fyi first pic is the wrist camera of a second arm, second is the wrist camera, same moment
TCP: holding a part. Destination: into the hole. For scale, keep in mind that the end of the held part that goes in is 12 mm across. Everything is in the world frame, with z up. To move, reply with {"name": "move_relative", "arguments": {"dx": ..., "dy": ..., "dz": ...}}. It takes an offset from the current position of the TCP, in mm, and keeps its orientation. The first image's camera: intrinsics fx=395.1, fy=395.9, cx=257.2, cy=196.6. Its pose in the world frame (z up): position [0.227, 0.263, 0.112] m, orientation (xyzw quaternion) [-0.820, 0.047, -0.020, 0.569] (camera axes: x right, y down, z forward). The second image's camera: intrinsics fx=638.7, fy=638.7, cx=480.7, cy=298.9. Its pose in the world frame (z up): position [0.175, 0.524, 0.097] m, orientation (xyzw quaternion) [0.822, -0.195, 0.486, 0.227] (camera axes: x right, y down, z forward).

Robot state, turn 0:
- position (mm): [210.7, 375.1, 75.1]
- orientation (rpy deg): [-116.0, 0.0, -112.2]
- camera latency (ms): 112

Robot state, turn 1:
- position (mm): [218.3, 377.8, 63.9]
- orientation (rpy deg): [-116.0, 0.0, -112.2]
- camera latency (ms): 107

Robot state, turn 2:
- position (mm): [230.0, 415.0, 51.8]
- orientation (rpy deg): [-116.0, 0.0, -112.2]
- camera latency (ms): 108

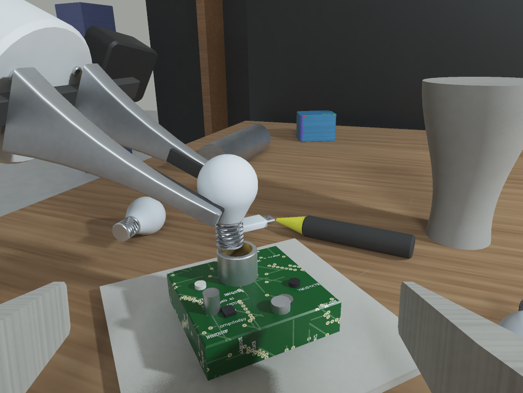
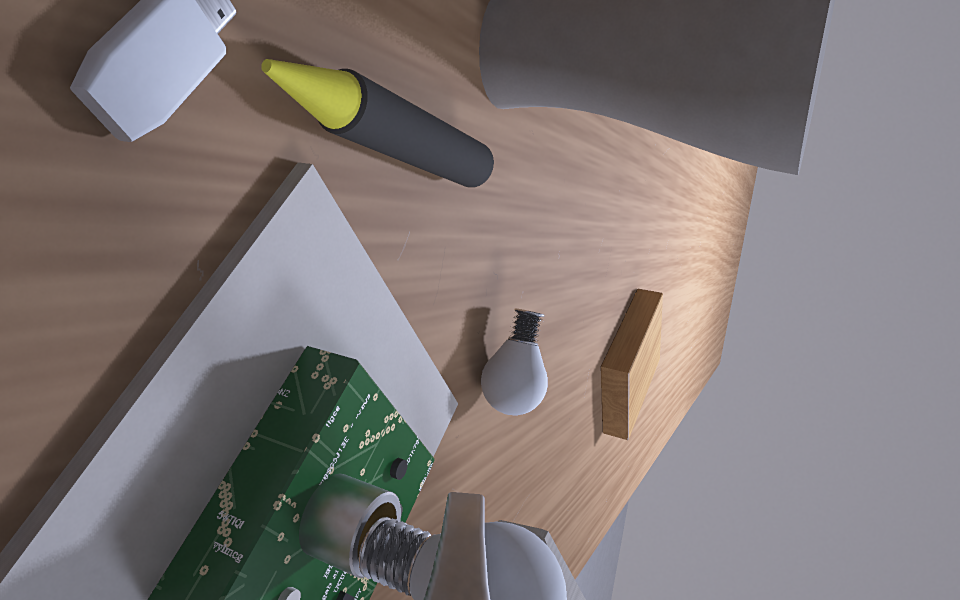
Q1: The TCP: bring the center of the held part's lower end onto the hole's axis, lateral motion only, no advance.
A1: {"name": "move_relative", "arguments": {"dx": 2.9, "dy": -1.2, "dz": 0.0}}

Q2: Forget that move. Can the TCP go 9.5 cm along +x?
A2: {"name": "move_relative", "arguments": {"dx": 95.0, "dy": 0.0, "dz": 0.0}}

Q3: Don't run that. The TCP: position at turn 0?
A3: [210.7, 375.1, 75.1]
